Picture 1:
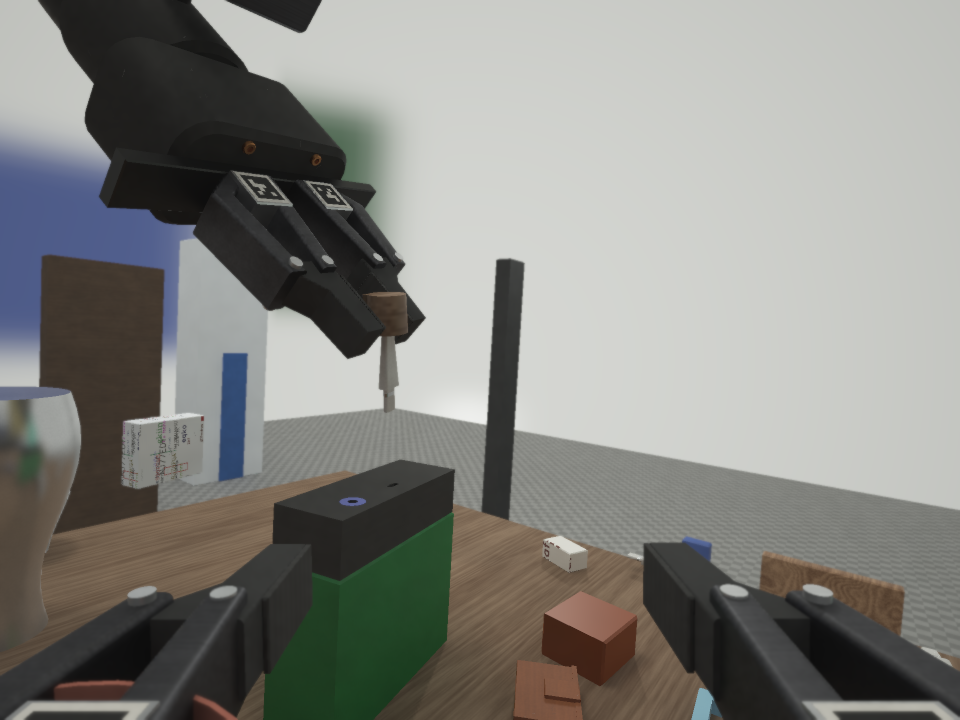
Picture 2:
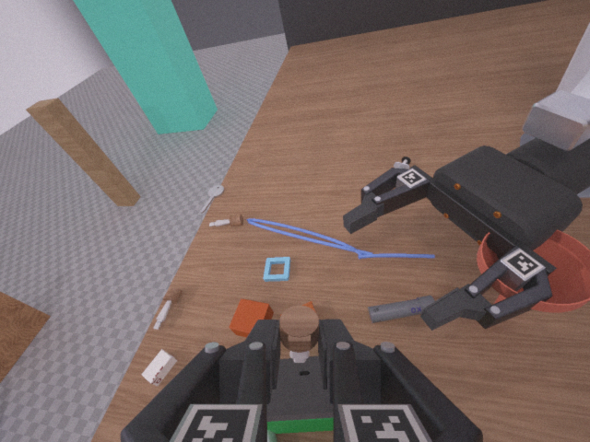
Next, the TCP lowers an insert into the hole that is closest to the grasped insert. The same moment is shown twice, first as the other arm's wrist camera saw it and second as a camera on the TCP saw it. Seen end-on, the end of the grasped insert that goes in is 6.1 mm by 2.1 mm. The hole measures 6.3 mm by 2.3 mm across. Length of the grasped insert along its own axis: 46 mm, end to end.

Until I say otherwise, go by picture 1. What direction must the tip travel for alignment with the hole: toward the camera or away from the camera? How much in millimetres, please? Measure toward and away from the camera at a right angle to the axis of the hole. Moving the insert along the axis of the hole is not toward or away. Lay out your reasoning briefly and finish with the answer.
Picture 1: tip at (389, 410), hole at (392, 484)
Picture 2: tip at (299, 360), hole at (304, 373)
Let g be the gap along the axis, d the offset away from picture 1's camera, and s the offset to the right in picture 1
s ≈ -2.8 mm
In picture 1 it looks 28.6 mm out along the axis: 0.96 g + 0.28 d = 28.6
In picture 2 it looks 1.5 mm across the axis (right is positive): -1.0 d + 0.01 s = 1.5
Solving: g = 30.2 mm, d = -1.5 mm
Answer: 1.5 mm away

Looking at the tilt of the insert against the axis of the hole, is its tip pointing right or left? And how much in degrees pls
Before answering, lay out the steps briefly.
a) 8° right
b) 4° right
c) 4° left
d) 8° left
Tip at (389, 410)
30 mm back along its center line: (387, 336)
If it were straight, that would be at (393, 334)
The difference has a component of 5.0 px left
At about 2.6 px/mm, that's 5.0 / 2.6 = 1.9 mm
Its rear end leans asin(1.9 / 30) = 4° that way, so its tip points right
Answer: b

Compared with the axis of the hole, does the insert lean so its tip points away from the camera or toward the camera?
Away

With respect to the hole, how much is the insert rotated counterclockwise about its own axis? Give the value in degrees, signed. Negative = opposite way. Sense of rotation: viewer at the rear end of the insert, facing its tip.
-1

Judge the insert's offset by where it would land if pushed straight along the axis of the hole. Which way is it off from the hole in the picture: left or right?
Left
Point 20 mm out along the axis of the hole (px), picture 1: (395, 435)
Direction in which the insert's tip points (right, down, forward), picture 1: [-0.02, 0.97, 0.24]
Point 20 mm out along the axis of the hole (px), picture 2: (298, 363)
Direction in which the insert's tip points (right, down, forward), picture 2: [0.01, 0.71, 0.70]
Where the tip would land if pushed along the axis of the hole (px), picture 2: (309, 375)
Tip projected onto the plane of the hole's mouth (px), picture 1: (385, 485)

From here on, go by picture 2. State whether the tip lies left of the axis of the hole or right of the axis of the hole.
Right

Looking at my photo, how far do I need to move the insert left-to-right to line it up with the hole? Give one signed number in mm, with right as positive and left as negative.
-2.9 mm

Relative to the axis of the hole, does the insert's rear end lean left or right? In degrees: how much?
11° right

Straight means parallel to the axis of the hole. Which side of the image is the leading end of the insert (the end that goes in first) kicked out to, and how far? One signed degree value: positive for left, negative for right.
11°
